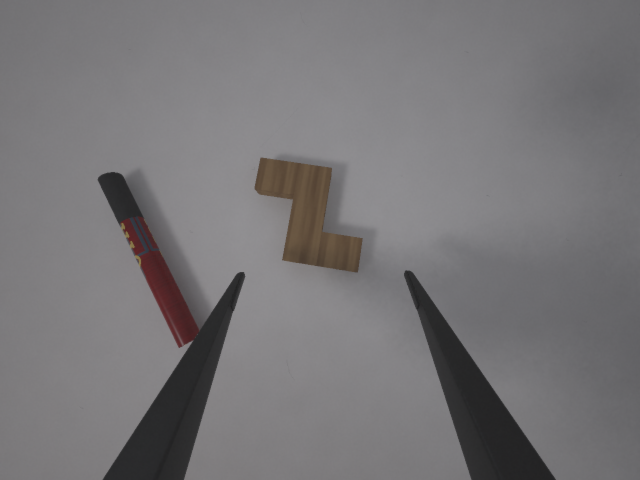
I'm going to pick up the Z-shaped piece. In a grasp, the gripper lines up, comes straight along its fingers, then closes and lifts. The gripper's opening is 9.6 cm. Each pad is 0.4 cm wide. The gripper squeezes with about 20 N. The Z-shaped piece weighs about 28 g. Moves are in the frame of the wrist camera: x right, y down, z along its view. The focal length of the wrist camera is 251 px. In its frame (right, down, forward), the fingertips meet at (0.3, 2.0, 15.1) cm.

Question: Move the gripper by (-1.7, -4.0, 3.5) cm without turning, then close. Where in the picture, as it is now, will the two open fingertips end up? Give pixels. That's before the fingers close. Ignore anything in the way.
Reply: (235, 214) and (364, 212)

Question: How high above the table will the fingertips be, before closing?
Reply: 1.1 cm

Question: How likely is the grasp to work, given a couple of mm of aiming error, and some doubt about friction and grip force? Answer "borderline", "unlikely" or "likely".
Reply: likely

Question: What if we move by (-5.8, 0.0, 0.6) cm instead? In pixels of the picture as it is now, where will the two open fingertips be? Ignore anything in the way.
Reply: (156, 272) and (308, 271)

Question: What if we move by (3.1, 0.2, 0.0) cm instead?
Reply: (296, 277) and (456, 276)
